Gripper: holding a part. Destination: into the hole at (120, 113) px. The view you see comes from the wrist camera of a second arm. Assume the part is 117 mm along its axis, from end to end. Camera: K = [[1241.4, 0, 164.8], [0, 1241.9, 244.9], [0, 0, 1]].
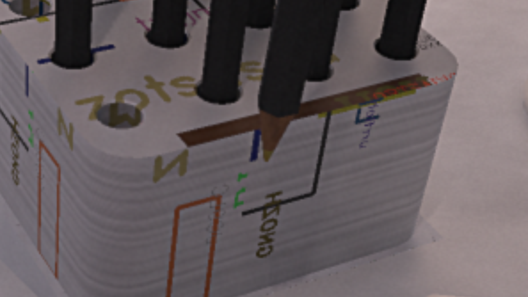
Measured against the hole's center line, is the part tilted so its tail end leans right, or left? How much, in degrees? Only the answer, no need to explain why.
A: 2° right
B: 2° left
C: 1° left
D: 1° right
A
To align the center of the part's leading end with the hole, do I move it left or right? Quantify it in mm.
left, 33.8 mm
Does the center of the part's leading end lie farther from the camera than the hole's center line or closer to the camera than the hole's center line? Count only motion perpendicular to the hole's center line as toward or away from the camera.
closer
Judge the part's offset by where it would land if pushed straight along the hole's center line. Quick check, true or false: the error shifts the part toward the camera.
True
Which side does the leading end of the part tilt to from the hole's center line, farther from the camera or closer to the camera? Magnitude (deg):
0°
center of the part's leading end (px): [266, 160]
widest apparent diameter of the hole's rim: 47 px
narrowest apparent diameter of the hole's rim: 27 px
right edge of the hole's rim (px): [143, 116]
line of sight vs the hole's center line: 55°
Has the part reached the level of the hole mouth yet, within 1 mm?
no
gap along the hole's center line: 3.7 mm
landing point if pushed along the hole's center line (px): [263, 173]
